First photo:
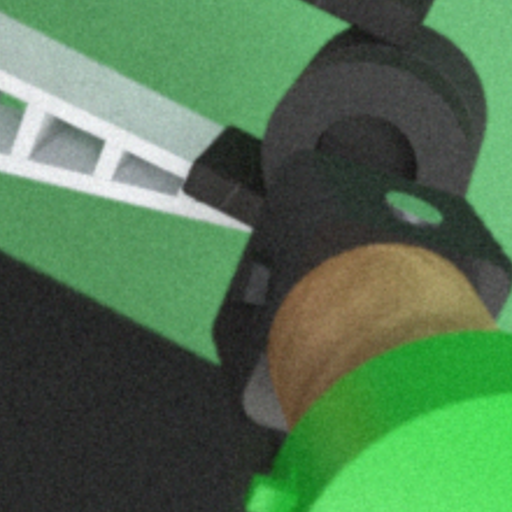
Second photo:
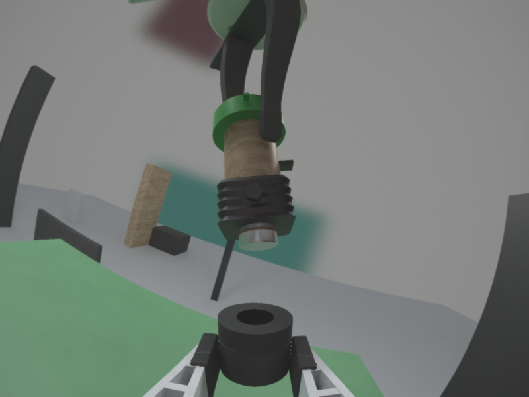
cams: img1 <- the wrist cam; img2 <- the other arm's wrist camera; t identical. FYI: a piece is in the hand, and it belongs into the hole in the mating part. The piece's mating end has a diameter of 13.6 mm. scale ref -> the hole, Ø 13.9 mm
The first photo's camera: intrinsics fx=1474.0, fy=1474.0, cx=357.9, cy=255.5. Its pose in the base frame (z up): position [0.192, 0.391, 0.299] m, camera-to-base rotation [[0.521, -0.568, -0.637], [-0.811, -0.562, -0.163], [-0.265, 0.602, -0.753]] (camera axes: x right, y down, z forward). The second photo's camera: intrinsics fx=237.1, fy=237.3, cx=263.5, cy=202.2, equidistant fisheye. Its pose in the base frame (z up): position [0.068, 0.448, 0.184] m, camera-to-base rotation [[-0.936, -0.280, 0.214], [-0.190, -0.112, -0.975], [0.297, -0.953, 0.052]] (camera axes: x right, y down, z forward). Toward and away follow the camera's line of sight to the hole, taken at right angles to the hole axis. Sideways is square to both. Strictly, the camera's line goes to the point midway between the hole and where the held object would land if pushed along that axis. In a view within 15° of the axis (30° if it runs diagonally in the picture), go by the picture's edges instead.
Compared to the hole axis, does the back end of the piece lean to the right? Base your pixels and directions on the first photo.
yes

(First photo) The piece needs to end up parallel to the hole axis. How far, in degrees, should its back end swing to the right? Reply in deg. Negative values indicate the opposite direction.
-22
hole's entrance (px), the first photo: (364, 165)
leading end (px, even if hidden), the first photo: (332, 252)
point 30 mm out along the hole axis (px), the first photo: (317, 254)
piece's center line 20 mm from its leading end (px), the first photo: (372, 335)
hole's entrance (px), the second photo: (255, 316)
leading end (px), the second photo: (258, 246)
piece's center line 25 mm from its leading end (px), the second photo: (253, 183)
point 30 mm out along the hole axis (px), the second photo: (256, 236)
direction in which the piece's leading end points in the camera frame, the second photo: [0.10, 0.91, -0.41]
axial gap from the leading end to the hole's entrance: 26.2 mm
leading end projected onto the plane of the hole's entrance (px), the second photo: (257, 315)
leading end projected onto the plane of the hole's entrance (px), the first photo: (371, 174)
